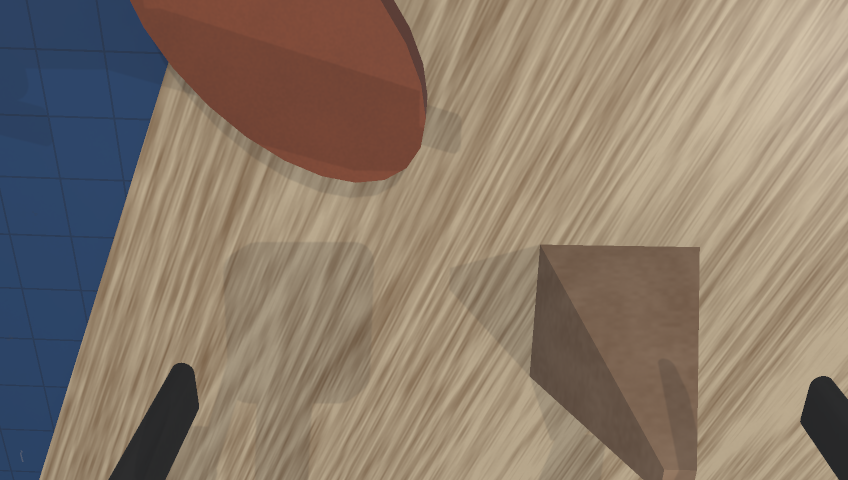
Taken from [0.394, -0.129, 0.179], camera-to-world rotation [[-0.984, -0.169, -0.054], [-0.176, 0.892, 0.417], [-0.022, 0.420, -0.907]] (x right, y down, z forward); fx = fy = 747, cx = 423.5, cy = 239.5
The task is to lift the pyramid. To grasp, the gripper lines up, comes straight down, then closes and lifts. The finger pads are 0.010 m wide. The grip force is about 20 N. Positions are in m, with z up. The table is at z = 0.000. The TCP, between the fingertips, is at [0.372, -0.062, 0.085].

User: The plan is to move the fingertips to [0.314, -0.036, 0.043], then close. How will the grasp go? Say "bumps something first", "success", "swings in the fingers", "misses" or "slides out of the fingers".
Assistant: success

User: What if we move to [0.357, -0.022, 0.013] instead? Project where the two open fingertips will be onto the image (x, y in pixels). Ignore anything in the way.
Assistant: [328, 358] and [681, 365]

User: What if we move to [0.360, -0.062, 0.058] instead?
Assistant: [307, 312] and [805, 322]

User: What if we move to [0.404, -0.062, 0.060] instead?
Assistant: [61, 278] and [573, 288]

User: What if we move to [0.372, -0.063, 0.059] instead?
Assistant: [239, 302] and [743, 312]
